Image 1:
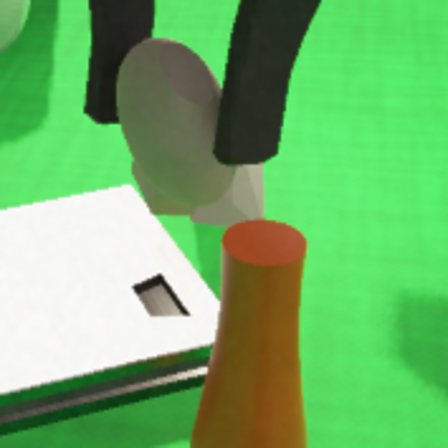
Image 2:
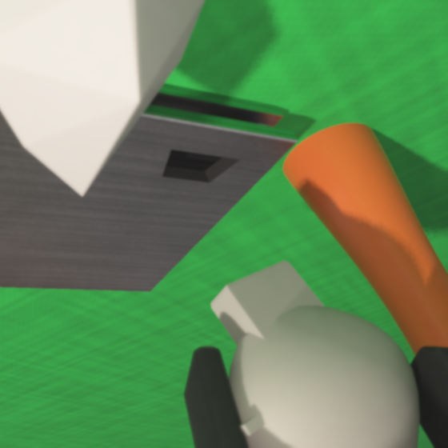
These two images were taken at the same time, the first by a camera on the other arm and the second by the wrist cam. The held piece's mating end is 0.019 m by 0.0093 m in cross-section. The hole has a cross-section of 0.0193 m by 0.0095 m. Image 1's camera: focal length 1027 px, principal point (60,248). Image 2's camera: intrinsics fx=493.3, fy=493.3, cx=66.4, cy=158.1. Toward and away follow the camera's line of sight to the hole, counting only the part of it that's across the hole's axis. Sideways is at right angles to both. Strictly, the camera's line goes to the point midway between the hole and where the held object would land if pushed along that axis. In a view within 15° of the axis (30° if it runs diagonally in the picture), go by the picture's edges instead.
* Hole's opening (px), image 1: (158,297)
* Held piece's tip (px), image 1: (159,190)
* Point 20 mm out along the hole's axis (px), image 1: (158,227)
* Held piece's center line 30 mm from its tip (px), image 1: (181,92)
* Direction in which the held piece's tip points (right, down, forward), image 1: [-0.08, 0.62, 0.78]
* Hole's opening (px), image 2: (196,167)
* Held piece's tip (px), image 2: (243,283)
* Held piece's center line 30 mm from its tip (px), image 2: (357,436)
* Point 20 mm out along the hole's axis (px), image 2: (225,239)
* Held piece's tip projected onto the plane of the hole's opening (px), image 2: (196,167)
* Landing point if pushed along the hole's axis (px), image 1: (158,297)
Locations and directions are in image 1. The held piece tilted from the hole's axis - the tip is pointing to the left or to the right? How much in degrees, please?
Left, 8 degrees
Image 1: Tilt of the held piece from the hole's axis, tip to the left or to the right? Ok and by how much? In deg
Left, 8 degrees
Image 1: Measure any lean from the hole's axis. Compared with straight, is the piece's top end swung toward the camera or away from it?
The top end is swung toward the camera.
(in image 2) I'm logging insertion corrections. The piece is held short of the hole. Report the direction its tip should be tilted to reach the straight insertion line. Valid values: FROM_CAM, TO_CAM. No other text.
FROM_CAM
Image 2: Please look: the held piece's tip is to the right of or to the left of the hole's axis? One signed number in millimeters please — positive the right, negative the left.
0.1
